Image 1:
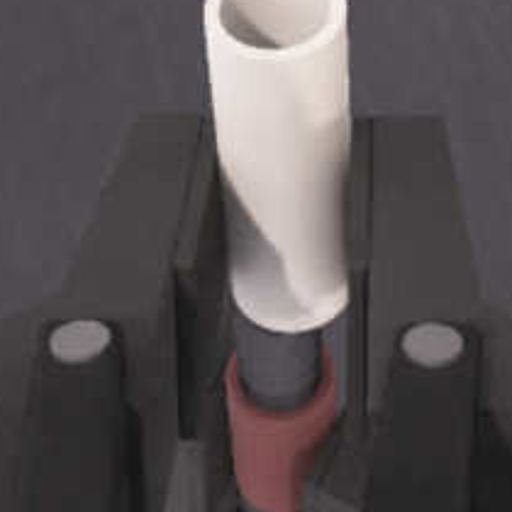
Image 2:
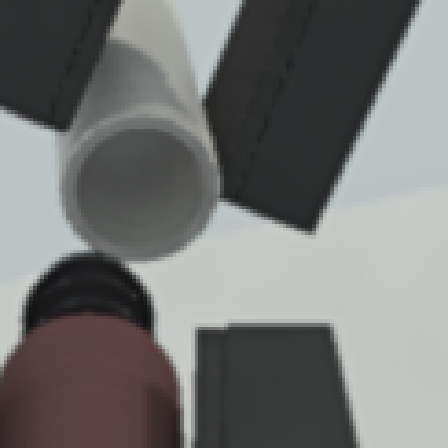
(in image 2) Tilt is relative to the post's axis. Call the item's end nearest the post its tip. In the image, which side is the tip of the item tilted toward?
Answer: Right
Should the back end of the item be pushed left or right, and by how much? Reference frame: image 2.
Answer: Right, 3°
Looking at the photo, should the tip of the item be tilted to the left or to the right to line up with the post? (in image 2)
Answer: To the left.
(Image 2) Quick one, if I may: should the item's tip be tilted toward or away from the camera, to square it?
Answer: Away
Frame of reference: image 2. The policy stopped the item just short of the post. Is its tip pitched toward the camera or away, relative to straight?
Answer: Its tip is pitched toward the camera.
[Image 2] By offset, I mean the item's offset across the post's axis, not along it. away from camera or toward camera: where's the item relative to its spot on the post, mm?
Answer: toward camera, 3.2 mm
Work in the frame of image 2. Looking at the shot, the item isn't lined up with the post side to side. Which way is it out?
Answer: Right
